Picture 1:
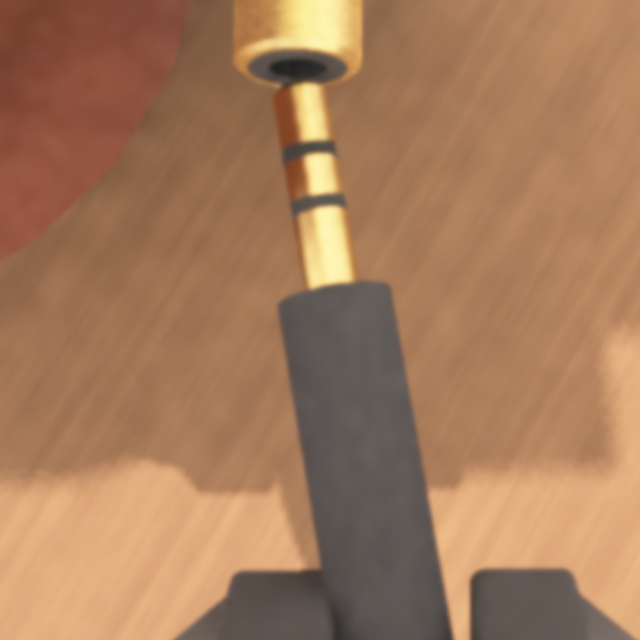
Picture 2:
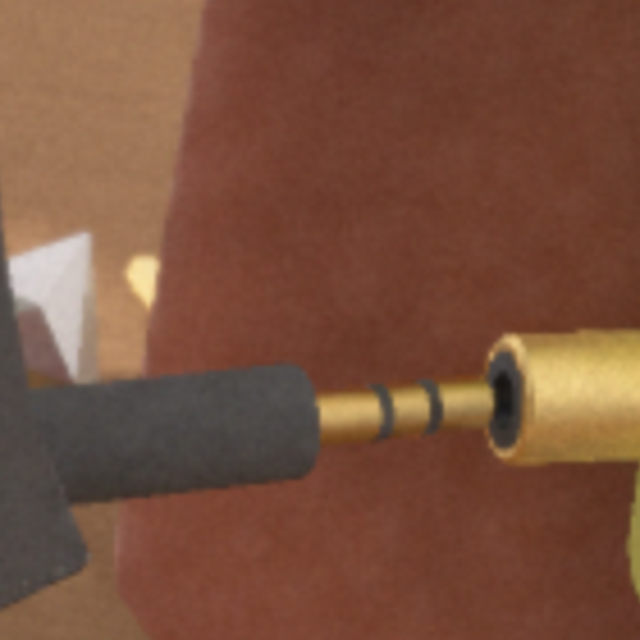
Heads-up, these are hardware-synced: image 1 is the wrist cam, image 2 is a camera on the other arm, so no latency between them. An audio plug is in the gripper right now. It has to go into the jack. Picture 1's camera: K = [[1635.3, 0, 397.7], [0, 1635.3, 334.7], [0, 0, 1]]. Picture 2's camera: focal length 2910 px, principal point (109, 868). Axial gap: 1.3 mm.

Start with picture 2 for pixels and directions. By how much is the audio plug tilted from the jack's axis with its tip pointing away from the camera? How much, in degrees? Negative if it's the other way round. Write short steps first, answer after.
If it were straight, the audio plug would be seen about 67° from end-on
It's seen about 58° from end-on
Its rear end leans 67 - 58 = 9° closer to the camera, so its tip points farther from the camera
So: +9
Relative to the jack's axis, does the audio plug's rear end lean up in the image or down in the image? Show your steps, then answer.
Tip at (485, 400)
20 mm back along its center line: (207, 430)
If it were straight, that would be at (187, 412)
The difference has a component of 18.6 px down in the image
At about 16.32 px/mm, that's 18.6 / 16.32 = 1.1 mm
Its rear end leans asin(1.1 / 20) = 3° that way, so its tip points up in the image
So: down
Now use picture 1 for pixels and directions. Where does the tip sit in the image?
(297, 87)
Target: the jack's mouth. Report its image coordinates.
(297, 68)
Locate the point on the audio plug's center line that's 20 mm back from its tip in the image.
(350, 390)
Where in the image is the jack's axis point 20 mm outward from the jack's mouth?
(295, 374)
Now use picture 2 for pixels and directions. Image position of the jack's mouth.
(503, 400)
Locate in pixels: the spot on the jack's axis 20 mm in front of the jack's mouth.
(206, 412)
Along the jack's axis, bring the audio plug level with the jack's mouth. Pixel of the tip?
(503, 400)
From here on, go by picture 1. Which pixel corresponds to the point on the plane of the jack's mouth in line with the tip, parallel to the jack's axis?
(297, 67)
